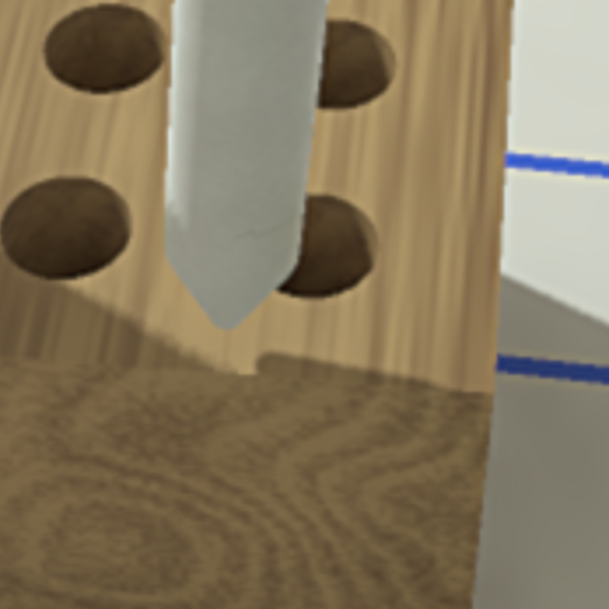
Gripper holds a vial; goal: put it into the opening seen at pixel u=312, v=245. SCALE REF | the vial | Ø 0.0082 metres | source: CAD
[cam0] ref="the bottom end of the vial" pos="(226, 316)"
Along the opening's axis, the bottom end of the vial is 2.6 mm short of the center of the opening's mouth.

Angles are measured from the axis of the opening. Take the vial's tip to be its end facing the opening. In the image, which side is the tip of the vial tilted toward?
Left

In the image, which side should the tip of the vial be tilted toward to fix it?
Right

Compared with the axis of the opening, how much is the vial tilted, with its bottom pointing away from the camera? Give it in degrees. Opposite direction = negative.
-0.5

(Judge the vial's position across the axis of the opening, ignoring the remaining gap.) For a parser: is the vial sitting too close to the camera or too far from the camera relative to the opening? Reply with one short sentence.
It is too close to the camera.

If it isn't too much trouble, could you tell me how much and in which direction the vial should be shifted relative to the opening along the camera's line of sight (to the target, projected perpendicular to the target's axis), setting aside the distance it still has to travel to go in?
7.6 mm away from the camera
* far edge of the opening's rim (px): (309, 193)
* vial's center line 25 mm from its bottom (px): (247, 41)
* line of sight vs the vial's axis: 36.9°
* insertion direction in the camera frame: [0.00, 0.66, 0.75]
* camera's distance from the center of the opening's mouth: 14.4 cm
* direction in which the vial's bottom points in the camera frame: [-0.08, 0.67, 0.74]
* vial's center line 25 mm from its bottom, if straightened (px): (210, 44)
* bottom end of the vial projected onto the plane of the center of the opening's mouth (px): (227, 340)
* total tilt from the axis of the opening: 4.7°
